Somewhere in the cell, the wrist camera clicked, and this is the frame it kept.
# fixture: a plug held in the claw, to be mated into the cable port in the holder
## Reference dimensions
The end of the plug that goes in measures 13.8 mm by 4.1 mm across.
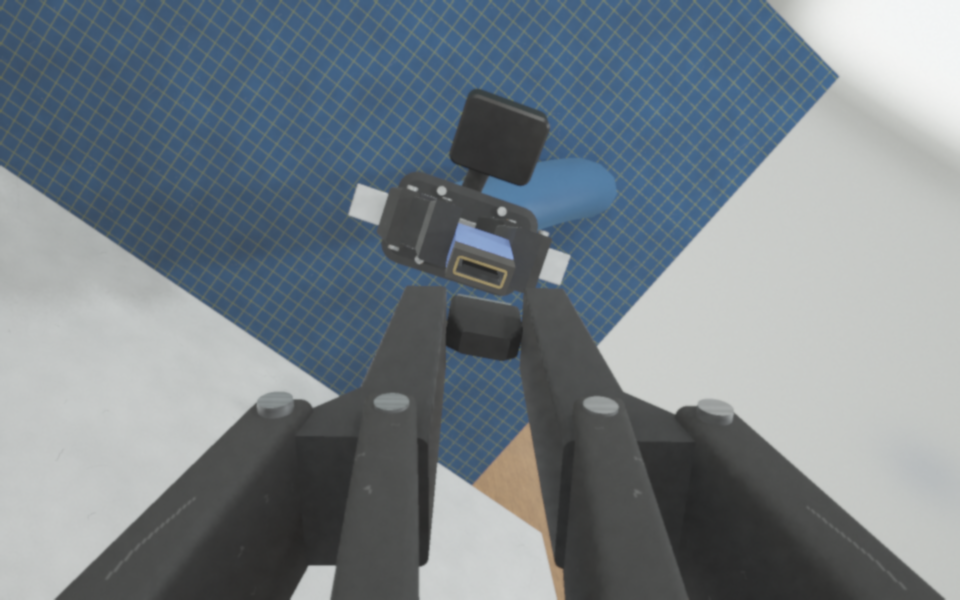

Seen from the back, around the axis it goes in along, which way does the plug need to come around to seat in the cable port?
Clockwise

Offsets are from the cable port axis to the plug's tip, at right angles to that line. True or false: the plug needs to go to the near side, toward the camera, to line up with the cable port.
True

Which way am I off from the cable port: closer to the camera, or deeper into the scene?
Deeper into the scene.

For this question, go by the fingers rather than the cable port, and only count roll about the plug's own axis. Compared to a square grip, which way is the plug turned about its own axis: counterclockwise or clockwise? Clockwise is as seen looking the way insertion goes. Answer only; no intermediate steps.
Clockwise

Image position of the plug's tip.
(482, 305)

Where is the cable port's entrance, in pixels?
(480, 272)

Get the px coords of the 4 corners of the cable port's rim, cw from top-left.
(459, 257), (505, 272), (499, 286), (454, 271)

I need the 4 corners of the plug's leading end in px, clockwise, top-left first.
(457, 293), (510, 303), (507, 318), (454, 308)

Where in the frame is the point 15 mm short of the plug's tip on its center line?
(483, 326)

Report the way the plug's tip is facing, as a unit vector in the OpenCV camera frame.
[0.00, -0.31, 0.95]

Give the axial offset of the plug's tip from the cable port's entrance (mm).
28

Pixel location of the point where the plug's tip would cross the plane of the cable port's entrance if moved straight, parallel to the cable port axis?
(480, 274)
